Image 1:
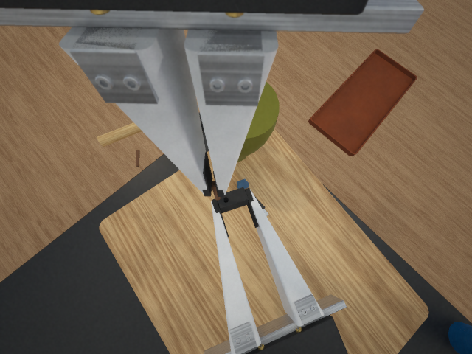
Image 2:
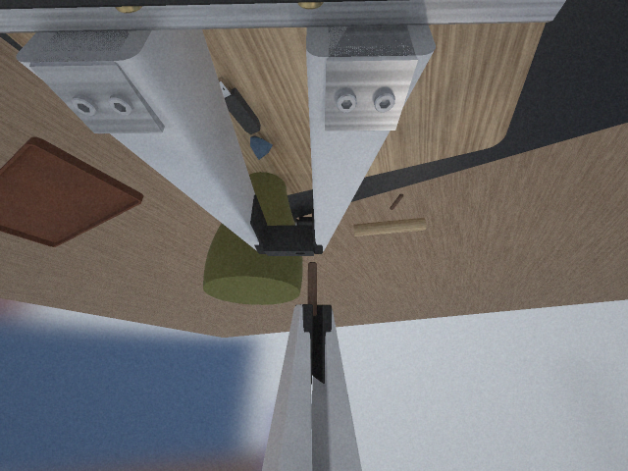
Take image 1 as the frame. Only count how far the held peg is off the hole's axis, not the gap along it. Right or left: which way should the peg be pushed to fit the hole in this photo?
It should be pushed to the right.
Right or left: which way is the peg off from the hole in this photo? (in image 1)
It's off to the left.
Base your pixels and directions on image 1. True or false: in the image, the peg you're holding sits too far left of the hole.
True
